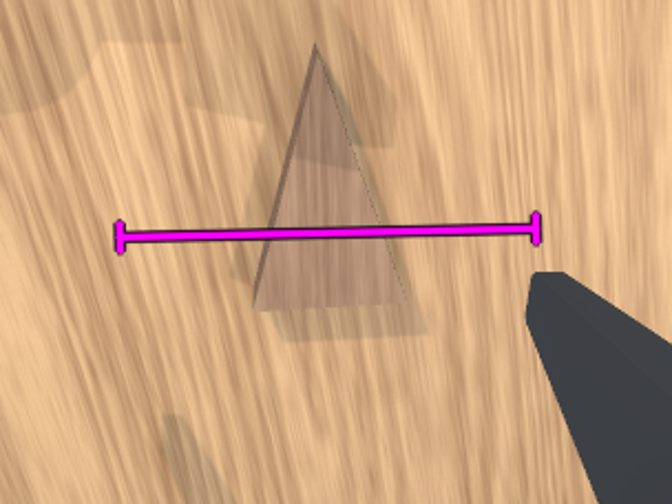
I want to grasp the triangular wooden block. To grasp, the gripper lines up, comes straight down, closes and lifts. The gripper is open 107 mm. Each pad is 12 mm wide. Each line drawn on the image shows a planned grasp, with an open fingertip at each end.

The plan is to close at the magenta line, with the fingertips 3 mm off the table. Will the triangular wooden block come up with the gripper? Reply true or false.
true
